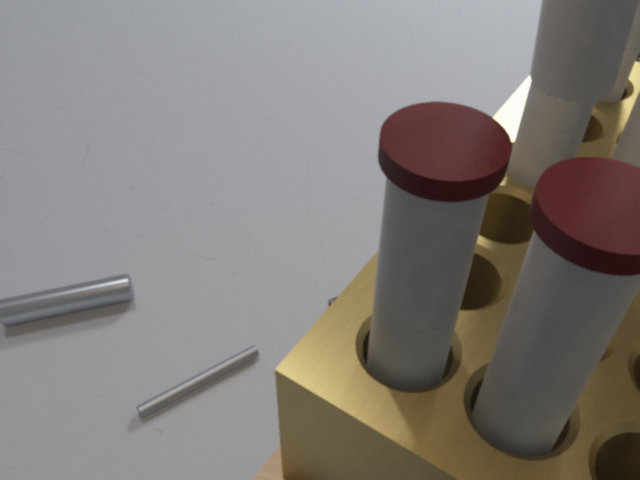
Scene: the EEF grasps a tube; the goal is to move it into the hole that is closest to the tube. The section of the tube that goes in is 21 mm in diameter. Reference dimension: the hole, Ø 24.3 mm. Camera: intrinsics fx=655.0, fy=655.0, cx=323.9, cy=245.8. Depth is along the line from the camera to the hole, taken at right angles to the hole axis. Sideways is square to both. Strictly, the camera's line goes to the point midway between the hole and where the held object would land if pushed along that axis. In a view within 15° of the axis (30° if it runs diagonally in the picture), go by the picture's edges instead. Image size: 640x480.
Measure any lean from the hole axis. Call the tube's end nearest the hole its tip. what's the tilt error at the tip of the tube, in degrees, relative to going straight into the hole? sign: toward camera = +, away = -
-5°
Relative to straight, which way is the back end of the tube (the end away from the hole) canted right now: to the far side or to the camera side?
Camera side
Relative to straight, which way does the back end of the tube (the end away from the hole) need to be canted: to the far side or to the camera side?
Far side
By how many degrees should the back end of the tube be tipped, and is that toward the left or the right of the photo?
5°, toward the right.
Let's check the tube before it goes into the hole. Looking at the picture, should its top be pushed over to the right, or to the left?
Right
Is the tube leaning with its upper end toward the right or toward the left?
Its upper end is leaning toward the left.
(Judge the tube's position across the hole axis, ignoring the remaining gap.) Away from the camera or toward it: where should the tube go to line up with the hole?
Away from it
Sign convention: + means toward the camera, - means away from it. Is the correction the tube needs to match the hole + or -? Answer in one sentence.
The correction is -.
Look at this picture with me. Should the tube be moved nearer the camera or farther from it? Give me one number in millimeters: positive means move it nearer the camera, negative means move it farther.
-4.2 mm
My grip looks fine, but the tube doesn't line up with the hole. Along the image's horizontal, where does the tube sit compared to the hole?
To the right of it.
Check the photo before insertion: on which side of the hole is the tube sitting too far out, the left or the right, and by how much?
The right, 7.2 mm
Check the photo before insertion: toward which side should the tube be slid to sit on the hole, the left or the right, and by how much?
The left, 7.2 mm
